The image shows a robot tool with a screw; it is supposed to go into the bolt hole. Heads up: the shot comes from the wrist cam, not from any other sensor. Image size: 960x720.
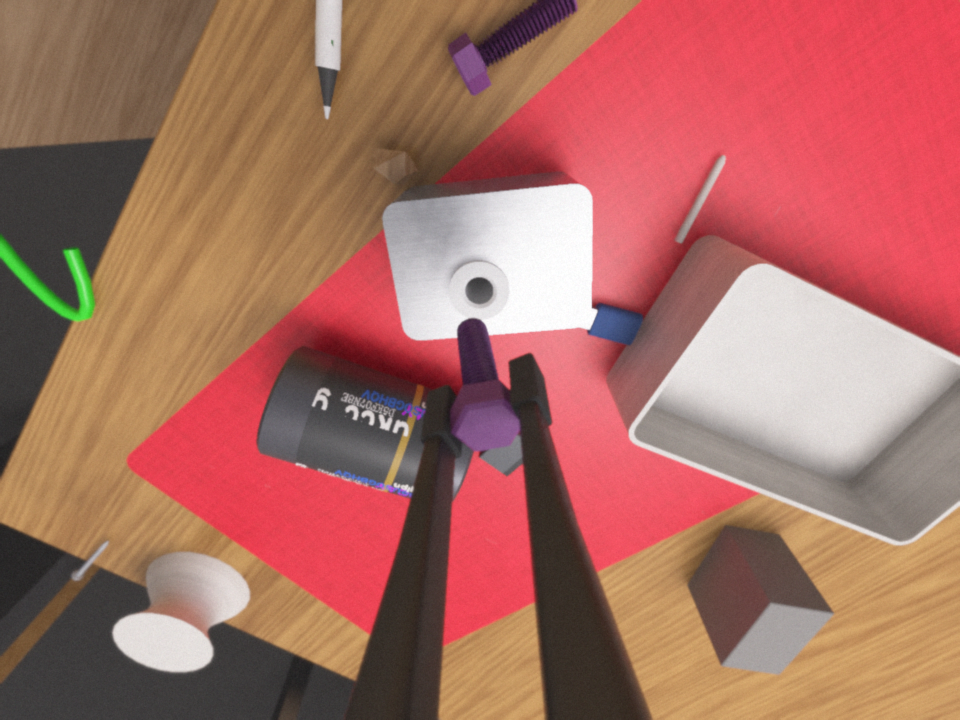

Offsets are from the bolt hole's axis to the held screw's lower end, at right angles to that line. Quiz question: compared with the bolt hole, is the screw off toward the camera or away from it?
Away from it

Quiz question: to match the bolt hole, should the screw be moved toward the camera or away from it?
Toward it

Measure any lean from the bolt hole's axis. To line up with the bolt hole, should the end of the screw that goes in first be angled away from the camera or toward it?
away

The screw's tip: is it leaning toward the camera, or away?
toward

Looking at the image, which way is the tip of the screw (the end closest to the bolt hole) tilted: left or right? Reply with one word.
left

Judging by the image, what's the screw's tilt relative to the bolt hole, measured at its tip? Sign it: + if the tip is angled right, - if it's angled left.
-7.6°

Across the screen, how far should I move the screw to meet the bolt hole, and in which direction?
1.9 mm to the right
